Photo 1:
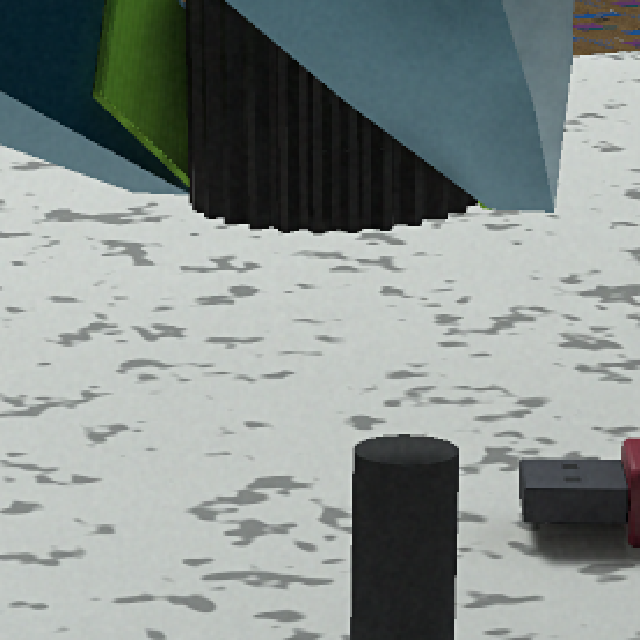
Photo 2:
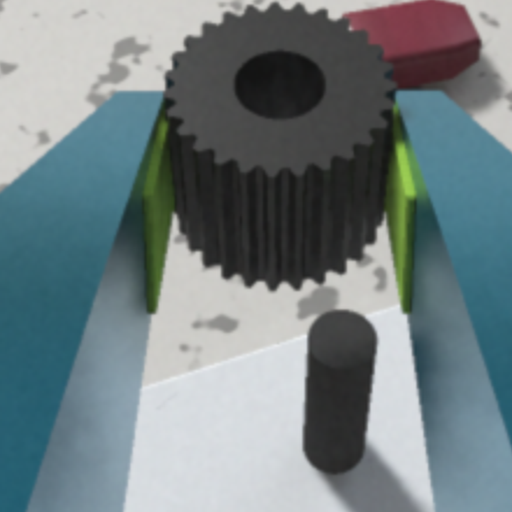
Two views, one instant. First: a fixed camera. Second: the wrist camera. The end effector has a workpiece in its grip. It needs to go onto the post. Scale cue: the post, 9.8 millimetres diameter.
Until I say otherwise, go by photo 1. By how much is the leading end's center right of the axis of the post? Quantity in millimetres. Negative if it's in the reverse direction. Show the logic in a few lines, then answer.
Leading end at (334, 197), post at (406, 449)
Gap along the axis ≈ 22.1 mm
Pushed straight on, it lands at (331, 423)
Its miss has a component of 75.6 px left
Scale that way ≈ 10.7 px/mm
Offset = 75.6 / 10.7 = 7.1 mm
Answer: -7.1
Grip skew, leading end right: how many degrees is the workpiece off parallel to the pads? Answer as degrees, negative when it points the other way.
0
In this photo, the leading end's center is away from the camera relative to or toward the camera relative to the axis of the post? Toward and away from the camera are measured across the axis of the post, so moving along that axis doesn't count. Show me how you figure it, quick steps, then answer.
Photo 1: leading end at (334, 197), post at (406, 449)
Photo 2: leading end at (279, 203), post at (342, 338)
Let g be the gap along the axis, d the offset away from photo 1's camera, and s the offset to the right in photo 1
s ≈ -7.1 mm
In photo 1 it looks 23.5 mm out along the axis: 0.96 g + 0.29 d = 23.5
In photo 2 it looks 16.5 mm out along the axis: 0.54 g + 0.79 d + 0.29 s = 16.5
Solving: g = 21.9 mm, d = 8.5 mm
Answer: Away
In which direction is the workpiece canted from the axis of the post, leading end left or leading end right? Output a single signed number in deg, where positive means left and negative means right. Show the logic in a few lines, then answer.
Leading end at (334, 197)
10 mm back along its center line: (333, 92)
If it were straight, that would be at (335, 91)
The difference has a component of 2.0 px left
At about 10.9 px/mm, that's 2.0 / 10.9 = 0.2 mm
Its top leans asin(0.2 / 10) = 1° that way, so its leading end points right
Answer: -1
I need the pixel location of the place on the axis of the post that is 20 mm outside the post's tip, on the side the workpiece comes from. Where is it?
(410, 239)
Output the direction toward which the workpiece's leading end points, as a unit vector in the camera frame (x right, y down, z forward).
[0.05, 0.94, 0.35]
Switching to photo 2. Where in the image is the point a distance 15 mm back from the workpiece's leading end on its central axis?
(279, 129)
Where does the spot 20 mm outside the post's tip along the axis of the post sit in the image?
(349, 252)
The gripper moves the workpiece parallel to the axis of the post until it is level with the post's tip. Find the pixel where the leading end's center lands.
(278, 300)
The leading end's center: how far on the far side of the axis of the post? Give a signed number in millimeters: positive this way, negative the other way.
+5.8
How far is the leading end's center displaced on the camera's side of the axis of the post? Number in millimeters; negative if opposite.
-5.8
